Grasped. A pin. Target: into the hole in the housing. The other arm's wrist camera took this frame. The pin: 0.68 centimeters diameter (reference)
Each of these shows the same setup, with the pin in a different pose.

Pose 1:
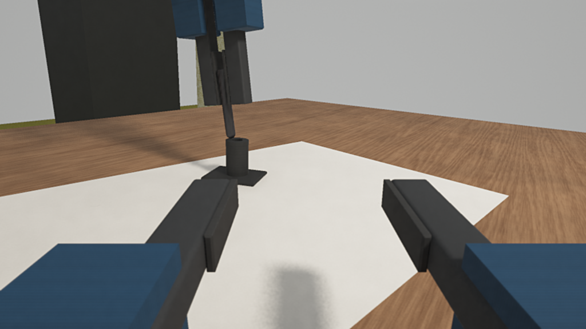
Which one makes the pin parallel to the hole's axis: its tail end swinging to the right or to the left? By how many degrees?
7° right

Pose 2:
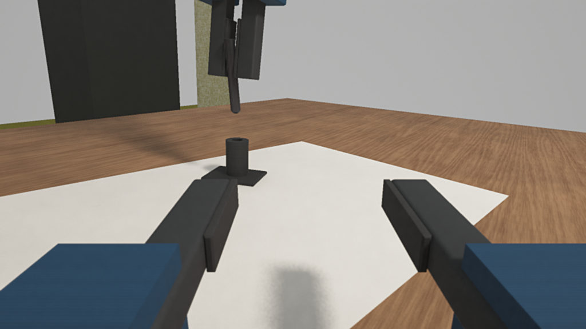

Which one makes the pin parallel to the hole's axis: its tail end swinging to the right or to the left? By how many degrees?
5° right

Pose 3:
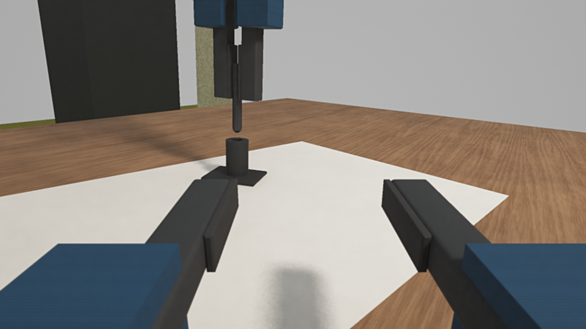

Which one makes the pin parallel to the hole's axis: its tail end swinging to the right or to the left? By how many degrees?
0°

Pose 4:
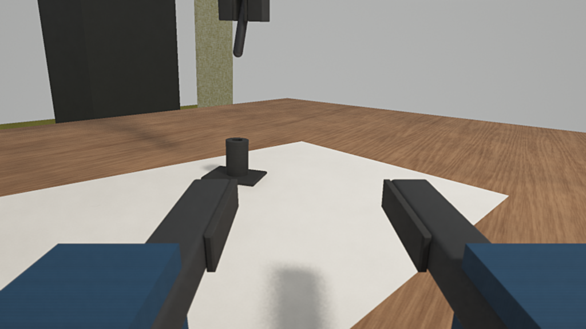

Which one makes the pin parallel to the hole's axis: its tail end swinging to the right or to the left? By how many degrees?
9° left

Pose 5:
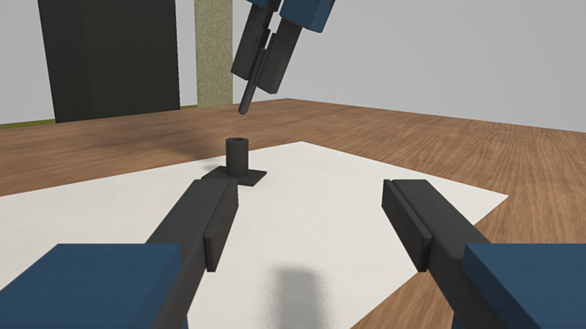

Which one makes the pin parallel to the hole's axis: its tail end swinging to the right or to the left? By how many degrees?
18° left

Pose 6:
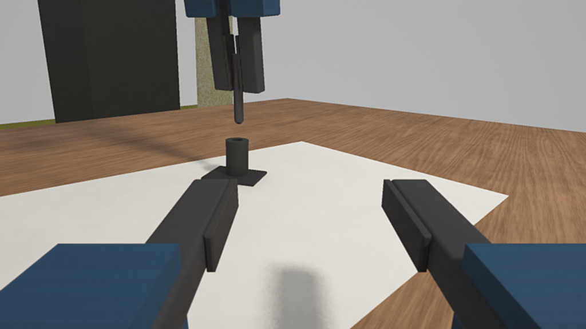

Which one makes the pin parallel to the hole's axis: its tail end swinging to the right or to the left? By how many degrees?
2° right

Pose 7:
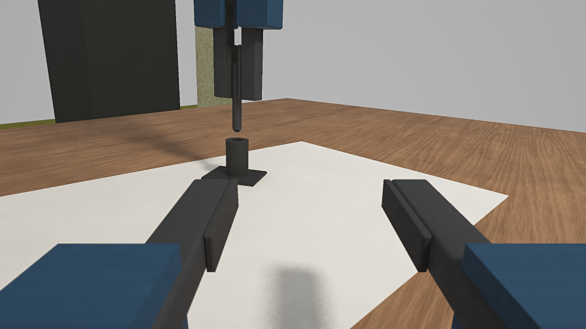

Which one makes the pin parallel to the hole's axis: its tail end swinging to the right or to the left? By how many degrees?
0°

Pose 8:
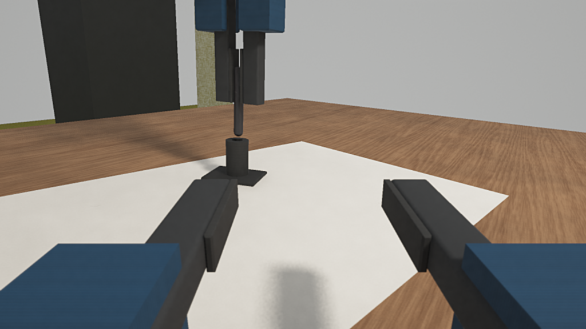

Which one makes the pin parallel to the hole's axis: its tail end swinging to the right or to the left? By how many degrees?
1° left
